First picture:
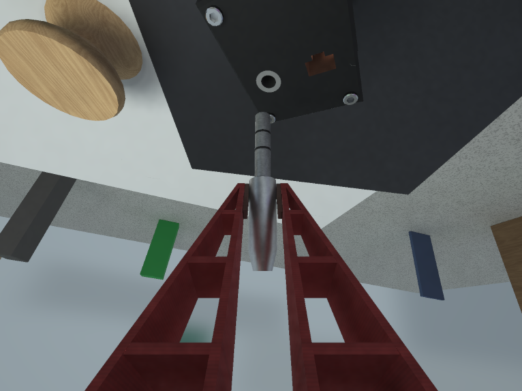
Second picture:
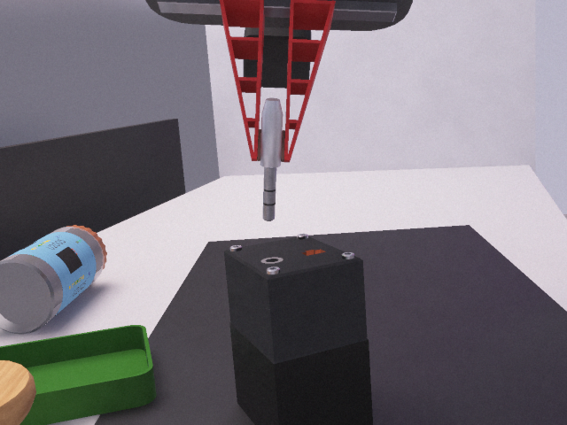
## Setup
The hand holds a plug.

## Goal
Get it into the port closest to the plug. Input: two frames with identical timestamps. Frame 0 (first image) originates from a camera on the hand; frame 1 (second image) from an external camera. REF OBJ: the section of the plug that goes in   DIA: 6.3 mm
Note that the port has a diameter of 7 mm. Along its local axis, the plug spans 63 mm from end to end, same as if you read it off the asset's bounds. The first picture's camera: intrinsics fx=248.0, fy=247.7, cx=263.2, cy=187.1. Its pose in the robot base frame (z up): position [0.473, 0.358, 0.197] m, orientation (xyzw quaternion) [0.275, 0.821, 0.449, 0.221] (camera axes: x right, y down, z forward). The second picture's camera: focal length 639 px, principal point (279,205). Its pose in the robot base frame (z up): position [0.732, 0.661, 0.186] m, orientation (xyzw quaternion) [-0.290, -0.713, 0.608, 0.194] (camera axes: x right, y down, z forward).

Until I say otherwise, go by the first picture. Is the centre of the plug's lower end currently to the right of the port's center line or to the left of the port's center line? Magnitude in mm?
left, 0.1 mm

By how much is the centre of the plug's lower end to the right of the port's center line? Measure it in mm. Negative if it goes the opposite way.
-0.1

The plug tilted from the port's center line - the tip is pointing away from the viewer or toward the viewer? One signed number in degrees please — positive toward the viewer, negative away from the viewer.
11

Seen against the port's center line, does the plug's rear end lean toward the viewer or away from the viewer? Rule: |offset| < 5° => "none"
away

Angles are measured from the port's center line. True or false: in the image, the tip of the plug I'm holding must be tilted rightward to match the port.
True

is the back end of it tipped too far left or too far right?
right

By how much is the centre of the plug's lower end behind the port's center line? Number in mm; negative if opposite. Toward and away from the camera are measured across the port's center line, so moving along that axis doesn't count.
-0.1
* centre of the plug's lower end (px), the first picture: (262,114)
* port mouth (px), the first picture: (268,81)
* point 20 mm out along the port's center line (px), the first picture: (263,111)
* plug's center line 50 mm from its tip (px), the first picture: (262,232)
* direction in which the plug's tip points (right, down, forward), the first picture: [0.00, -0.95, 0.32]
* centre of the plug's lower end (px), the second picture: (268,219)
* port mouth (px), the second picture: (272,260)
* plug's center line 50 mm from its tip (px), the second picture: (271,125)
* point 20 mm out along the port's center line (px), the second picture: (269,223)
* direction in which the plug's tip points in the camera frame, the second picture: [-0.04, 0.93, 0.38]
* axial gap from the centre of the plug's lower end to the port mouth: 21.9 mm
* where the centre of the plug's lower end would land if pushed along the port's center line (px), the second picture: (271,260)
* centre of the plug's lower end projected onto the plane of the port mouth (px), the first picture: (268,81)

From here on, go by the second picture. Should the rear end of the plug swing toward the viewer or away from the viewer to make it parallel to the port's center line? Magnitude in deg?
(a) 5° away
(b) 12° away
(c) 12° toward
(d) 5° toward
b

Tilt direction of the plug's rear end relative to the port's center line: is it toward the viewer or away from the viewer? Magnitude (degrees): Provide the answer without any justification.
toward, 12°
